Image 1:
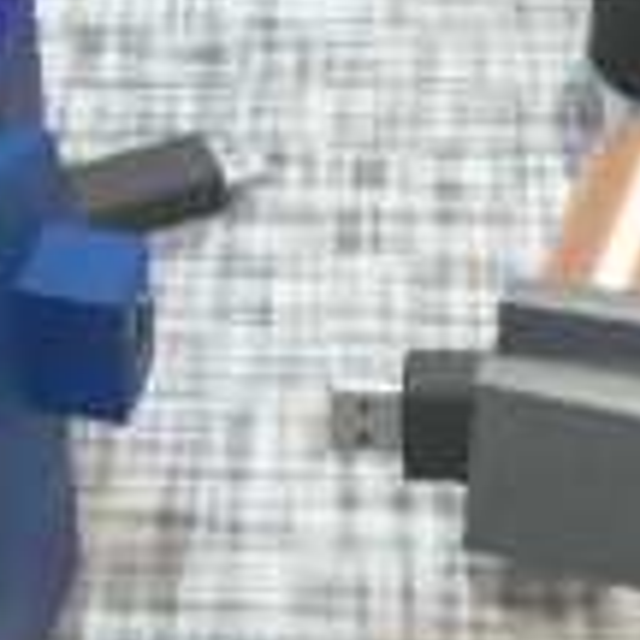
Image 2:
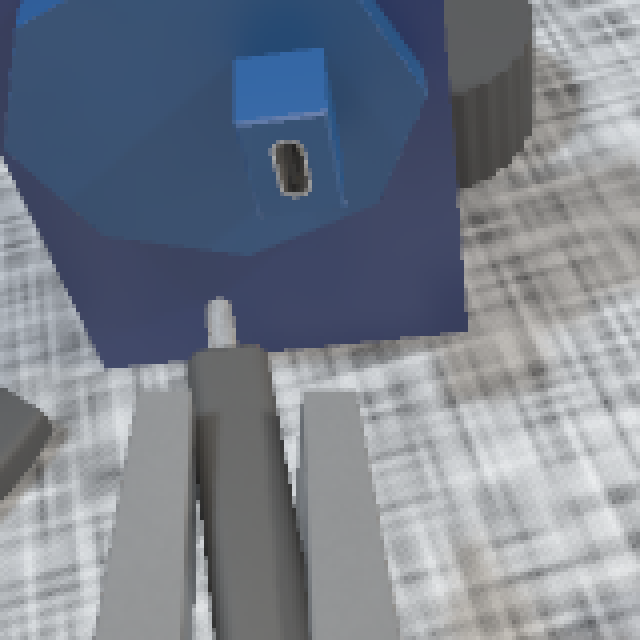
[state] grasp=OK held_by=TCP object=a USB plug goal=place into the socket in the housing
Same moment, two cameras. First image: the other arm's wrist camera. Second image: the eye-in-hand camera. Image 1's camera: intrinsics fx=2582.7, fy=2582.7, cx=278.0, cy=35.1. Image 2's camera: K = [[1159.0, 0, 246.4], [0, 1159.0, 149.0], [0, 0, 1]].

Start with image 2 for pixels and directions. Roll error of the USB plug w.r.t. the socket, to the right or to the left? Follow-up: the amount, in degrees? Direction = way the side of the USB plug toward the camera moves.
10° right
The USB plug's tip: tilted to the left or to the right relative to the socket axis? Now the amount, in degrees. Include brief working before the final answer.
Tip at (219, 324)
30 mm back along its center line: (260, 613)
If it were straight, that would be at (213, 626)
The difference has a component of 47.7 px to the right
At about 12.3 px/mm, that's 47.7 / 12.3 = 3.9 mm
Its back end leans asin(3.9 / 30) = 7° that way, so its tip points to the left
Answer: 7° left
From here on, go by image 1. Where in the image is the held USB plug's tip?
(329, 413)
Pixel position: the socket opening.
(139, 332)
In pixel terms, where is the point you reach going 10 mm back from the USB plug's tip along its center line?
(436, 416)
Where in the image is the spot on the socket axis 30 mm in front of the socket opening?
(441, 379)
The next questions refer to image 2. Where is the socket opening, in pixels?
(291, 168)
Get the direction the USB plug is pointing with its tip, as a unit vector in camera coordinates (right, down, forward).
[-0.13, -0.67, 0.73]
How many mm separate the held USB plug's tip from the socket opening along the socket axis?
20.8 mm
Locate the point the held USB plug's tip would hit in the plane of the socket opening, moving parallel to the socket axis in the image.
(222, 171)
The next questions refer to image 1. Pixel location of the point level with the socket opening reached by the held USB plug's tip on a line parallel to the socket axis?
(117, 379)
